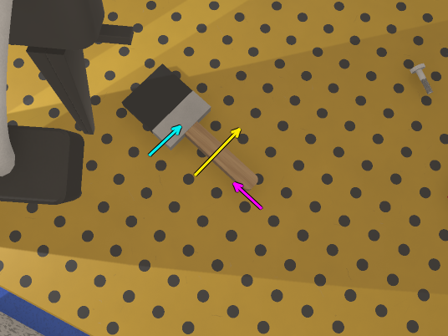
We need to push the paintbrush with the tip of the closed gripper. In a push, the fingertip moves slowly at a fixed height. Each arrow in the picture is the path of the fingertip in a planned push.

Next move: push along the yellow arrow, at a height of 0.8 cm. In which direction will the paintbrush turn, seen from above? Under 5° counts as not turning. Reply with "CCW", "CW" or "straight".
CCW
